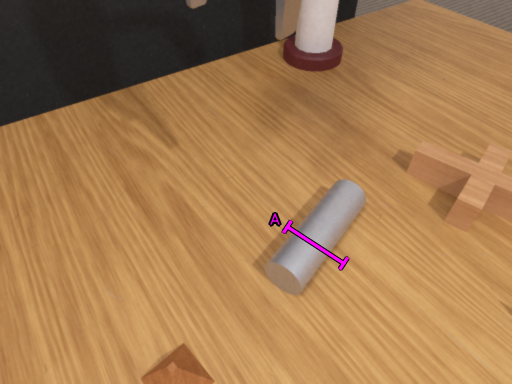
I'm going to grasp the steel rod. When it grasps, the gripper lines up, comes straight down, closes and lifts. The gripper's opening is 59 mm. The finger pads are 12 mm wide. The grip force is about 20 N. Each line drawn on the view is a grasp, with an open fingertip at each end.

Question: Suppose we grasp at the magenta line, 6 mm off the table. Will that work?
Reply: Yes.
